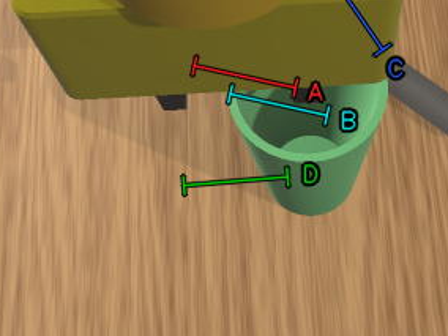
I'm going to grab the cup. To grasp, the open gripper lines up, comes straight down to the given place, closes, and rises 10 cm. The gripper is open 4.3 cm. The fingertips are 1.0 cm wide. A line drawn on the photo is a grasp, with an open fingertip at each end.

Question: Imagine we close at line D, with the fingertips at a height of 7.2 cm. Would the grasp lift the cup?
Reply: No.
